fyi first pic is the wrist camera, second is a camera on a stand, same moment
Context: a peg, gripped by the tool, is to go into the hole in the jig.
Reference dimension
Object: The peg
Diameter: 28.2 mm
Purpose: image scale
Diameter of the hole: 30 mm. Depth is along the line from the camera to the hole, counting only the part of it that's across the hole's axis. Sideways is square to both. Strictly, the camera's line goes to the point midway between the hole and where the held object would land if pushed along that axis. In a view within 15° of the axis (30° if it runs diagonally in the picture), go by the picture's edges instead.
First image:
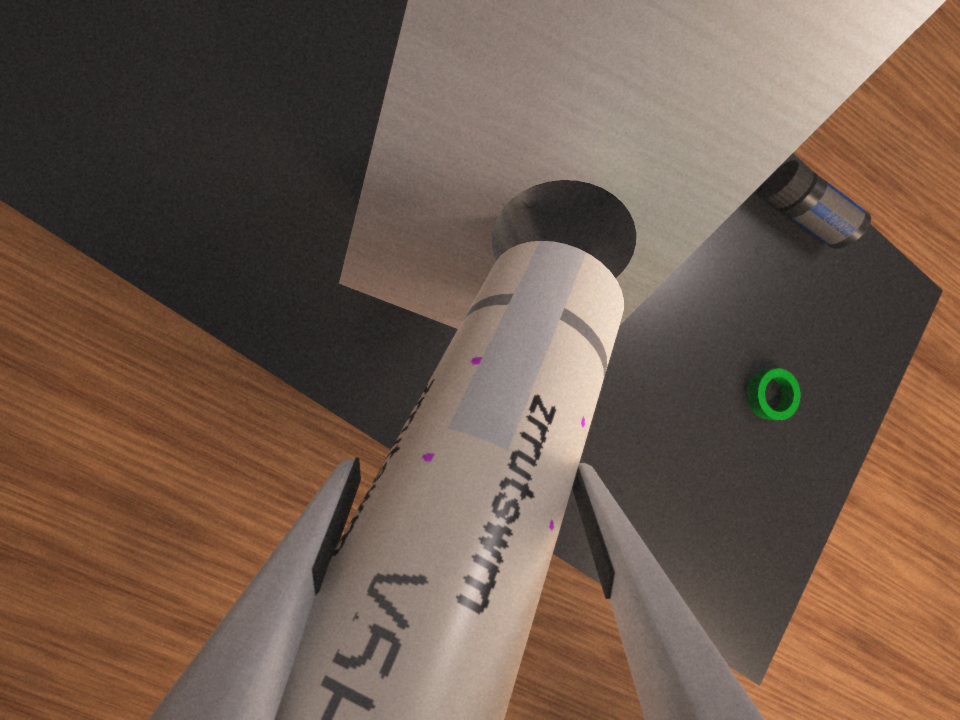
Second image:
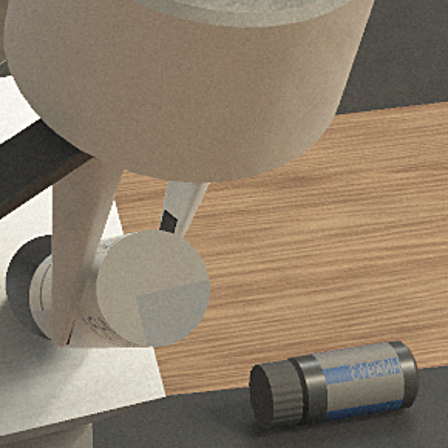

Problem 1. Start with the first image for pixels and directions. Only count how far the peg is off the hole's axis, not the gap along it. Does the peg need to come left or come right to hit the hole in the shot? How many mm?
Right, 1.0 mm

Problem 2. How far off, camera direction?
5.2 mm too far from the camera.

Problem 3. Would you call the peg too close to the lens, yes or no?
No

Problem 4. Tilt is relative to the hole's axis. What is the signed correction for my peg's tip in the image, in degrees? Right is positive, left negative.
-14°

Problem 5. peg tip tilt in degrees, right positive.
14
